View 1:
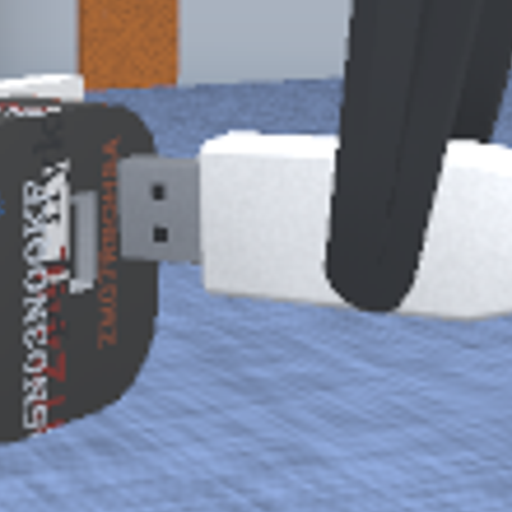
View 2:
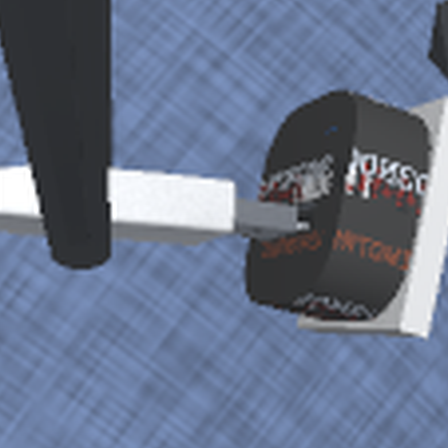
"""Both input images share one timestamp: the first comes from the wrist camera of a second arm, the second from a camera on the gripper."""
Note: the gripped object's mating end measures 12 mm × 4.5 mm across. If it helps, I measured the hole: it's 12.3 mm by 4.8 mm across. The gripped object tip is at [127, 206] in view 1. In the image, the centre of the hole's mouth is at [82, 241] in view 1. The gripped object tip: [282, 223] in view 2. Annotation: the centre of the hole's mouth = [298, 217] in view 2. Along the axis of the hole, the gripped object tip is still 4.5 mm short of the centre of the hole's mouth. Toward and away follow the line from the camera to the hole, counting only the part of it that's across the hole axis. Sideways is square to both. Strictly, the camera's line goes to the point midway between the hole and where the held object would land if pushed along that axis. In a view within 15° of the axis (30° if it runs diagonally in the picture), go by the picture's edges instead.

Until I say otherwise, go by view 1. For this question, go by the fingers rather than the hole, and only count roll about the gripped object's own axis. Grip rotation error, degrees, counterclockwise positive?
-24.7°

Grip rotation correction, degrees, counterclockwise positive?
+24.7°

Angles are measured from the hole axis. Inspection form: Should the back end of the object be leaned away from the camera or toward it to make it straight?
The back end should be leaned 7.2° toward the camera.

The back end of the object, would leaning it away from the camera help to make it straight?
No

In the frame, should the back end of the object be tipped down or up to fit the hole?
down

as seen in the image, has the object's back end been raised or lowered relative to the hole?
it's been raised.

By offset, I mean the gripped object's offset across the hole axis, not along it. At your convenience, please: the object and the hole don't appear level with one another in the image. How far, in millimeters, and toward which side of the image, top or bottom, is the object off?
Toward the top, 5 mm

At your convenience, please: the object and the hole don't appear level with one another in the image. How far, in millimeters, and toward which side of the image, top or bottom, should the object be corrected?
Toward the bottom, 5 mm
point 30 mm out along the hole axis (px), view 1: [294, 279]
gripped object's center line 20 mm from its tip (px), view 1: [279, 217]
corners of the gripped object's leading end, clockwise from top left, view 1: [116, 161], [134, 154], [137, 249], [119, 257]
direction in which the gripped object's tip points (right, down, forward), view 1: [-0.80, -0.09, 0.59]
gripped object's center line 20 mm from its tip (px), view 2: [169, 210]
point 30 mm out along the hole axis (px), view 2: [133, 175]
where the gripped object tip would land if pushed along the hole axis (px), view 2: [306, 230]
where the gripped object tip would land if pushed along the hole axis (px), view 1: [98, 201]
